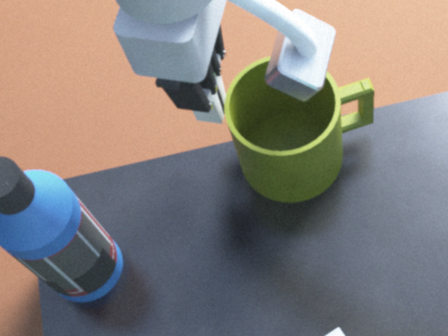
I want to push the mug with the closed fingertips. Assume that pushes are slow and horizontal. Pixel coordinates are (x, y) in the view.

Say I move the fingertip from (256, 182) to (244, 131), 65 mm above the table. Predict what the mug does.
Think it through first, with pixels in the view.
In the view, it goes mostly up.
The center of mass is at (295, 133). Projected to the push's height, it's at (291, 113).
The push's line passes left of the center of mass.
Pushing up, left of the center of mass, turns it clockwise.
Answer: It slides, and turns clockwise by about 30° (seen from above).
